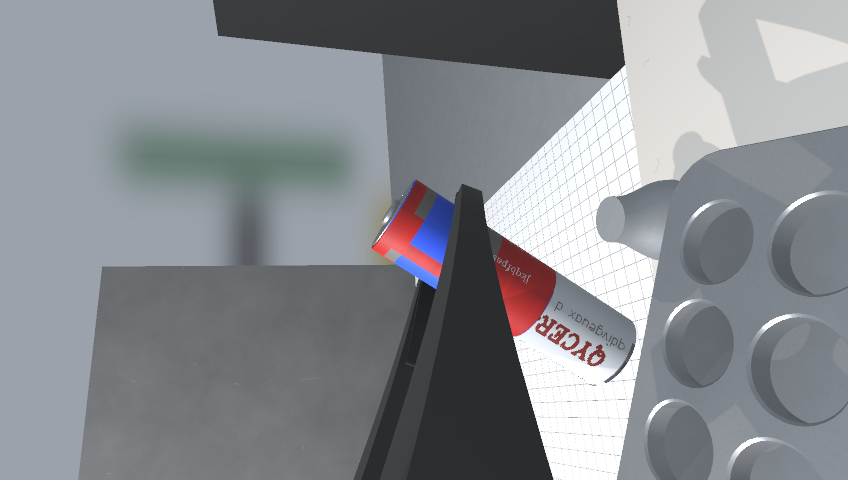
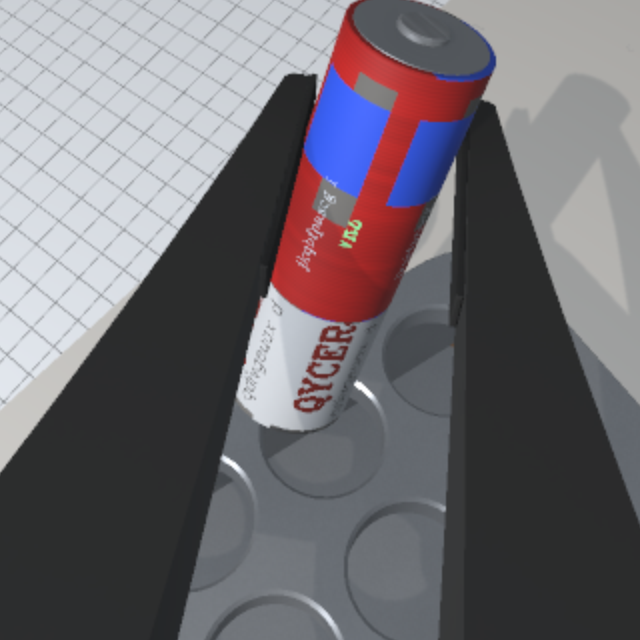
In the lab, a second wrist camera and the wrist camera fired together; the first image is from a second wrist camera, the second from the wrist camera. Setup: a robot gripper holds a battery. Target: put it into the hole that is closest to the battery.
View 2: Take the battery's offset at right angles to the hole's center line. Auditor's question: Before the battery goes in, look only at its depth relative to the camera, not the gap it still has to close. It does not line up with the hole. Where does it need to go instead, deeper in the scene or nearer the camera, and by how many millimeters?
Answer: Deeper in the scene, 2.3 mm
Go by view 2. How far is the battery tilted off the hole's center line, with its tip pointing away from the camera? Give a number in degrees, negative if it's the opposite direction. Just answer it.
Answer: -17
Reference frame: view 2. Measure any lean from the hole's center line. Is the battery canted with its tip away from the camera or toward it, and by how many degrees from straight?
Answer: Tip toward the camera, 17°
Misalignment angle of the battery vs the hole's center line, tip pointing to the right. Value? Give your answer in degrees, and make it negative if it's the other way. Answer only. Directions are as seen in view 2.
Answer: -11
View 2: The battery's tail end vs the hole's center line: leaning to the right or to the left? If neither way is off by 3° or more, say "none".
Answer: right
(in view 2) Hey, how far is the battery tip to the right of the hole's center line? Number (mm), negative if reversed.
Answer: -7.5
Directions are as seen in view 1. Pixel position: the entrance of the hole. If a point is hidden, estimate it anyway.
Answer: [694, 342]
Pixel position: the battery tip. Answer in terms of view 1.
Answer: [608, 351]
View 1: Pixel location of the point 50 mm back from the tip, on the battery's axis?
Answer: [457, 254]
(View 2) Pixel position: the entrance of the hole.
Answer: [324, 432]
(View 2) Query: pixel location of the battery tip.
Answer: [287, 383]
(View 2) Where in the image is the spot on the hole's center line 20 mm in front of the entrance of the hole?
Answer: [330, 388]
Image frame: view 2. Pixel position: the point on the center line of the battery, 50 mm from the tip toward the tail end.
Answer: [376, 153]
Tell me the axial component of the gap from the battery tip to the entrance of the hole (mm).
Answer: 25.2 mm
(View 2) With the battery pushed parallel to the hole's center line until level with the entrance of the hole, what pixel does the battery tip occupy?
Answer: [284, 440]
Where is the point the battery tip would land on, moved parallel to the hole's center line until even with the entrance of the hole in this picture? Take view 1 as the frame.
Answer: [682, 365]
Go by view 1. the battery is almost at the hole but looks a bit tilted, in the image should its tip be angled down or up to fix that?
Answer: its tip should be angled up.
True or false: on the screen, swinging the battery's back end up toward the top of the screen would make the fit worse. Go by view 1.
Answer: True
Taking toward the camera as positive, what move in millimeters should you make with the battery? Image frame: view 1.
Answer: 3.3 mm
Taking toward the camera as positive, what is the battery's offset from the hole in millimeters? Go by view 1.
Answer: -3.3 mm
